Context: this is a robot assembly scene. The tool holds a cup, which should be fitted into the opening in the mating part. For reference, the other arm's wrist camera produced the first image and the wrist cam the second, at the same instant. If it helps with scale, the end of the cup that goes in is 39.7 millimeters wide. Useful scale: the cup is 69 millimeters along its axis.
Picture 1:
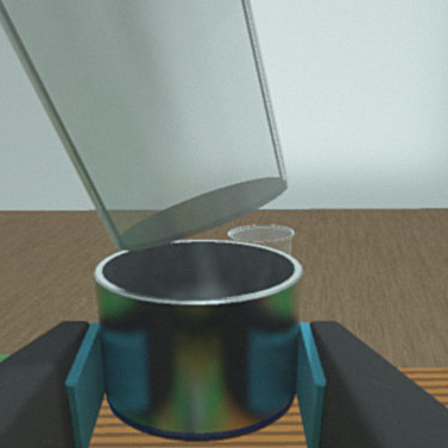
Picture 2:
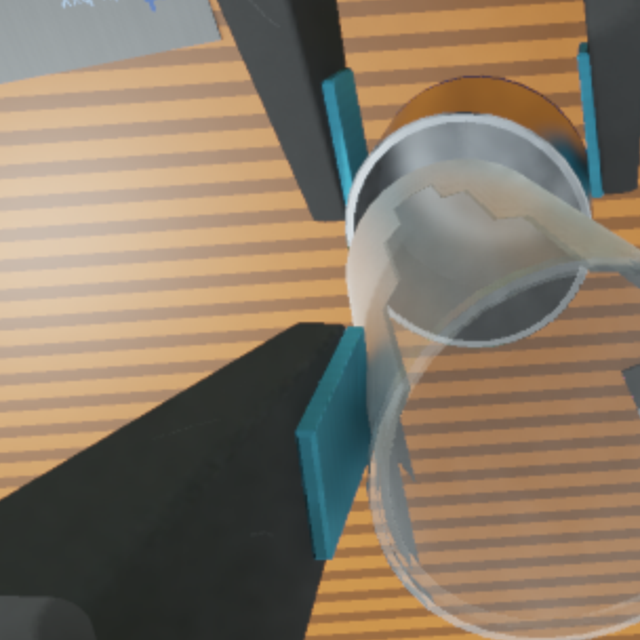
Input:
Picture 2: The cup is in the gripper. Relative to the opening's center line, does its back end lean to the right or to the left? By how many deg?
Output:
18° right

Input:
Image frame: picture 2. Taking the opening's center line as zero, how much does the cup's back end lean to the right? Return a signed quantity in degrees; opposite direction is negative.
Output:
18

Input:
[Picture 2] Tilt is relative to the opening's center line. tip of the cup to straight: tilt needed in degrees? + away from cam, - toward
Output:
-7°

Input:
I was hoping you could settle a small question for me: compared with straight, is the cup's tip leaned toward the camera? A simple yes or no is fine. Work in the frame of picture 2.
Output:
No

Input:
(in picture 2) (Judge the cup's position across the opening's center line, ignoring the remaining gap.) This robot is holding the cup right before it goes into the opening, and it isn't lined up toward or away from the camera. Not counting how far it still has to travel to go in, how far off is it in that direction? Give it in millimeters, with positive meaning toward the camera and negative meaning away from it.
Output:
-2 mm

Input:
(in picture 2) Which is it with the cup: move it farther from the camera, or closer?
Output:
Move it closer to the camera, 2 mm.
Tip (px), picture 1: (201, 213)
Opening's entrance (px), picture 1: (198, 266)
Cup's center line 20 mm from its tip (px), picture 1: (167, 119)
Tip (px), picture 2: (461, 271)
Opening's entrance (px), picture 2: (469, 237)
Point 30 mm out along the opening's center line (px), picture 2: (449, 301)
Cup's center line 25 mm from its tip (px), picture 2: (497, 325)
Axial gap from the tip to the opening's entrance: 11 mm
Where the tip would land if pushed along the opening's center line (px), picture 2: (467, 248)
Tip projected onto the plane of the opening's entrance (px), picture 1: (201, 263)
